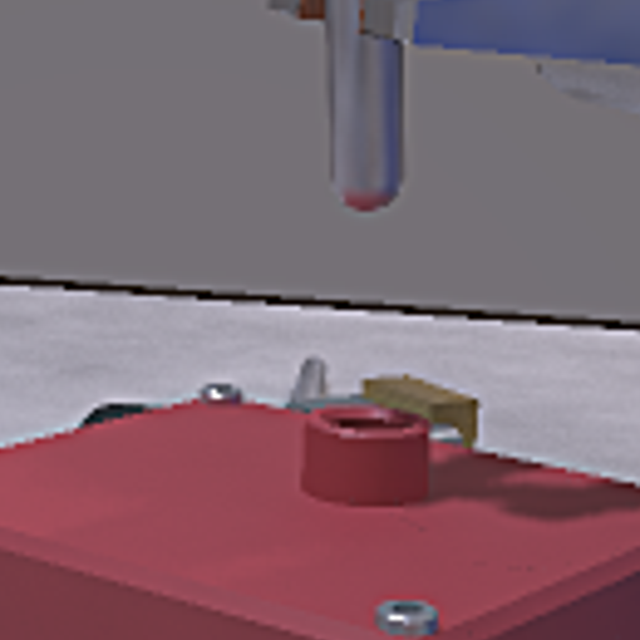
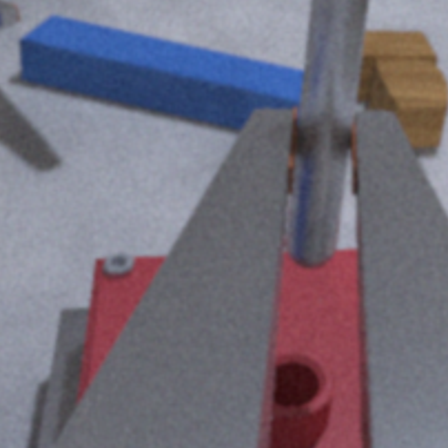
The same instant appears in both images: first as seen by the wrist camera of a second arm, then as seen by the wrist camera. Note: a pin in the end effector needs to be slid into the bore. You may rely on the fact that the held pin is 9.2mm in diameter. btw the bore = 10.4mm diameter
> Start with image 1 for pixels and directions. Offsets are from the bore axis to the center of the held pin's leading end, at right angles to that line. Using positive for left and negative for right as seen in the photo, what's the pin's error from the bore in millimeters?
+2 mm
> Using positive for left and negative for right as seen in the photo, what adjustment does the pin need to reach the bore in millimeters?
-2 mm
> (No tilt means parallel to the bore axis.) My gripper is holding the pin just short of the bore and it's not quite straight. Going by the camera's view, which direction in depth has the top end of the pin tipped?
Toward the camera
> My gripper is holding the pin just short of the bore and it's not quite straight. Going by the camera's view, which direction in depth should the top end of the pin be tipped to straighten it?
Away from the camera
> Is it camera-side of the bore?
Yes.
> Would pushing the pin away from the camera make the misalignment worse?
No
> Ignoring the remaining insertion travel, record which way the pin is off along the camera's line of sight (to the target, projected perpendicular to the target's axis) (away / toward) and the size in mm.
Toward, 2 mm
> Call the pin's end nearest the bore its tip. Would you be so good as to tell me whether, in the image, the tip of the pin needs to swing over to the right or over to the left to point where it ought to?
It needs to swing 5° over to the left.
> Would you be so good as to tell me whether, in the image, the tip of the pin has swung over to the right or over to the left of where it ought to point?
It has swung 5° over to the right.
